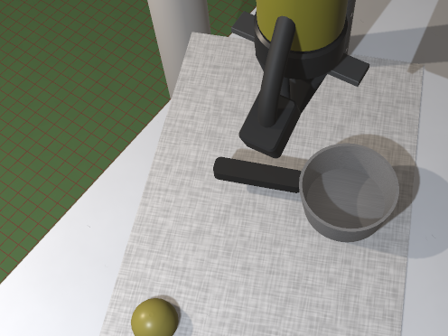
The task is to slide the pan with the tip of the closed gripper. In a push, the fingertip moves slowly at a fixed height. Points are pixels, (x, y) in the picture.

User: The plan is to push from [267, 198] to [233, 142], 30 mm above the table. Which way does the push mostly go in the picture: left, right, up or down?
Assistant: up

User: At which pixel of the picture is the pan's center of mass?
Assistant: [339, 195]

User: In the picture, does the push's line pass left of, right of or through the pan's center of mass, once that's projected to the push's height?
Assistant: Left of it

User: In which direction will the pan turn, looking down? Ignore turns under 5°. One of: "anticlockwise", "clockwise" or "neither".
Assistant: clockwise
